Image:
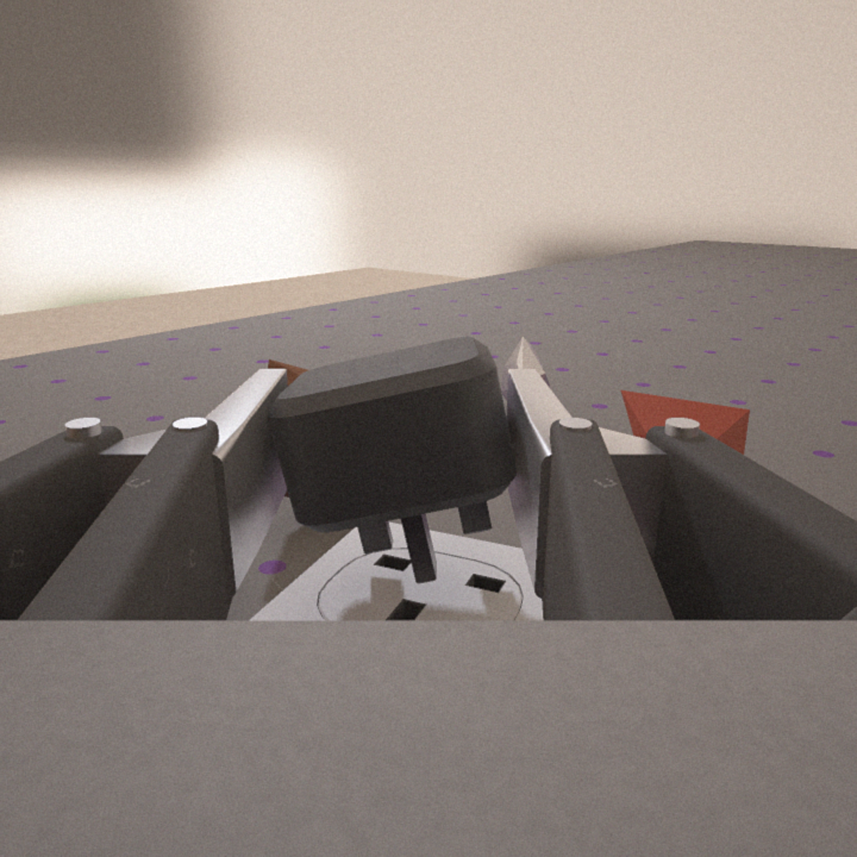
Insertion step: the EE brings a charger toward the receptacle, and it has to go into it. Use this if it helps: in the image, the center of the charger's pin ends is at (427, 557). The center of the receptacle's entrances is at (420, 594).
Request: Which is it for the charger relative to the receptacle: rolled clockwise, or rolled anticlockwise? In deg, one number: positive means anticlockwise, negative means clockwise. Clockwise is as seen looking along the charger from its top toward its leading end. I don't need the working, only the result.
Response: 23
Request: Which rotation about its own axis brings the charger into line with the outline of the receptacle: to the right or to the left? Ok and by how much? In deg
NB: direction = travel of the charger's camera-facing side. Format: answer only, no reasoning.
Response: 23 degrees left
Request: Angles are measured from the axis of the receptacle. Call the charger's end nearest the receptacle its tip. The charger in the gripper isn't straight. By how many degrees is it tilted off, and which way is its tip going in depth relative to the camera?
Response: 5°, tip toward the camera
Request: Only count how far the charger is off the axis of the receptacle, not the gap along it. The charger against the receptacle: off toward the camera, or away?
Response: away
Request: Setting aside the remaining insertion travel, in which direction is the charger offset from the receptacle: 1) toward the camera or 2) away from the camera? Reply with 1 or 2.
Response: 2
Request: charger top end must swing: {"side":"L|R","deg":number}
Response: {"side":"R","deg":12}
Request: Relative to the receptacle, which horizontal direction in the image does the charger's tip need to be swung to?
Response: Left
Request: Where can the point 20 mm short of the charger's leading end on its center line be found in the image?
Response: (406, 467)
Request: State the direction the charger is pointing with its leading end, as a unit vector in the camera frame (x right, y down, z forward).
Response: [0.21, 0.95, 0.24]
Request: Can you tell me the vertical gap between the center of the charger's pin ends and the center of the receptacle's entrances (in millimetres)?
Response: 8.2
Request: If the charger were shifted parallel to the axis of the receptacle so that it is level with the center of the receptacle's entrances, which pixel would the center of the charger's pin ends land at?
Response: (427, 592)
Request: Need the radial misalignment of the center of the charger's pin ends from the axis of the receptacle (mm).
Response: 1.6
